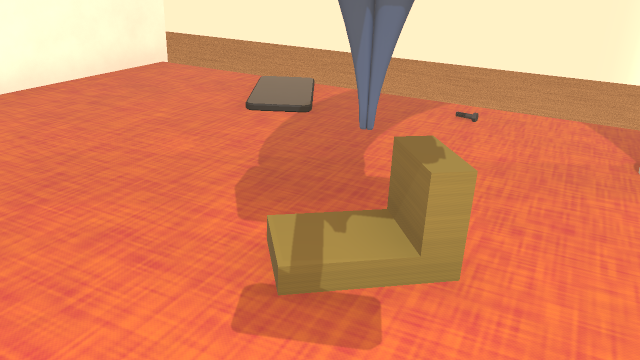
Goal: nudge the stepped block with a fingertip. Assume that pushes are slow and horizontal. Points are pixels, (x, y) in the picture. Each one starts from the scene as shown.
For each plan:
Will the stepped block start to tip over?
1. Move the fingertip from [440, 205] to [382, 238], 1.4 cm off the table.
No
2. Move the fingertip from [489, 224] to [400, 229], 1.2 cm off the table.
No
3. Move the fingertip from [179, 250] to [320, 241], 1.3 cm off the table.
No
